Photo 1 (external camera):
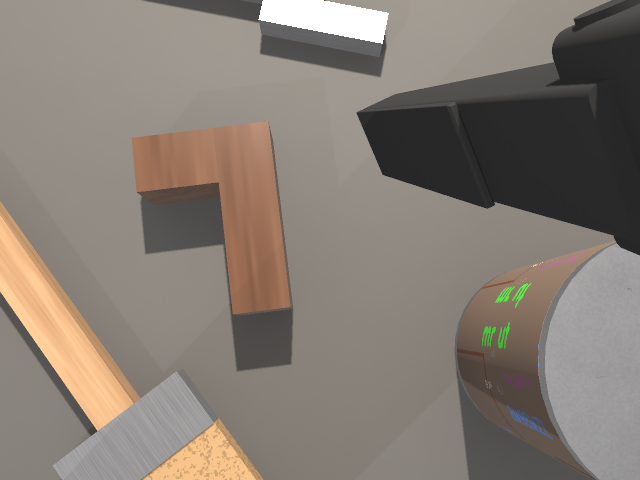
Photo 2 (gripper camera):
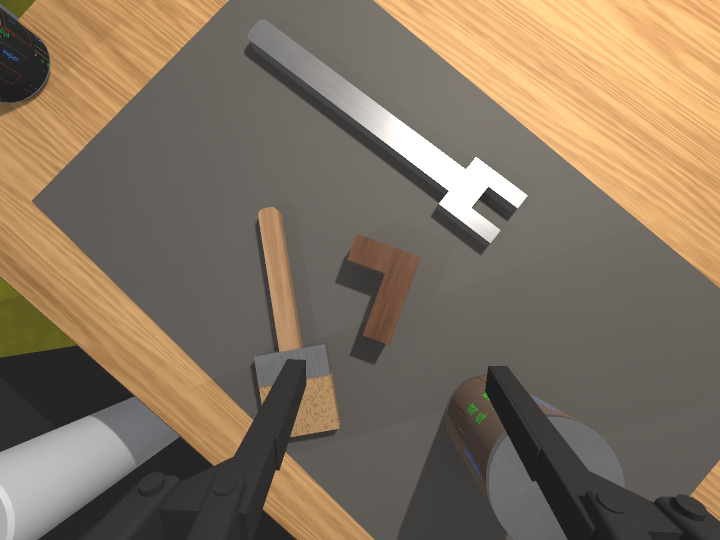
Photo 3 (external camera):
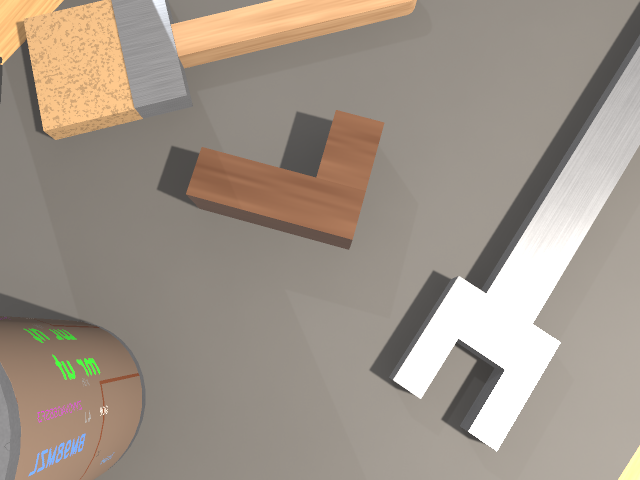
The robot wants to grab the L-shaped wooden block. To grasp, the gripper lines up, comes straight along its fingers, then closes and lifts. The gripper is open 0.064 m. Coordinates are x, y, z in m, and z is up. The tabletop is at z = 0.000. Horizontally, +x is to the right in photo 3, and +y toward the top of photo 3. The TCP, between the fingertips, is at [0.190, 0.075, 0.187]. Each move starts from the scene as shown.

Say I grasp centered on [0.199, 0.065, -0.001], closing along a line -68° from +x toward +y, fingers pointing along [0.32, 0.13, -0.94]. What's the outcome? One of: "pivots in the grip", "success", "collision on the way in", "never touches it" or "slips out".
collision on the way in

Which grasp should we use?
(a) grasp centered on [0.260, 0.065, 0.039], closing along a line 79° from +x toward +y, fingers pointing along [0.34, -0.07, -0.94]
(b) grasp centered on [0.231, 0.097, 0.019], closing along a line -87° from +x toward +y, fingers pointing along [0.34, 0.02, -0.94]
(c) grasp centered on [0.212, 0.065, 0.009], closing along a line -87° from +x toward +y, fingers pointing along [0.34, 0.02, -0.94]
(c)

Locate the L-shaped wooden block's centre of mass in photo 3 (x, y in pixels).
[300, 187]

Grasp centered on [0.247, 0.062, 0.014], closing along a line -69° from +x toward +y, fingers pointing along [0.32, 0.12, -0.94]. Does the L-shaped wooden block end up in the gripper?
Yes

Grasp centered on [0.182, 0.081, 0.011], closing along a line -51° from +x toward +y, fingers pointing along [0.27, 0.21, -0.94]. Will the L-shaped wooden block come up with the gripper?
No

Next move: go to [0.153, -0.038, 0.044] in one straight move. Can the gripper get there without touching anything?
No.

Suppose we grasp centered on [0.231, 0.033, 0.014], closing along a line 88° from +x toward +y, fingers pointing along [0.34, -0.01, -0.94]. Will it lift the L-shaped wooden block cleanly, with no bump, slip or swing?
No.

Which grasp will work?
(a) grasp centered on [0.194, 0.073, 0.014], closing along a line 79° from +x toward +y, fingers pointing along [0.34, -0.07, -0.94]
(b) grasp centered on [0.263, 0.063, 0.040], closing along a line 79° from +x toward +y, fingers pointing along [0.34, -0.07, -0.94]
(a)

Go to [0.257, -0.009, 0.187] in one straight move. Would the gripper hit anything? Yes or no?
No
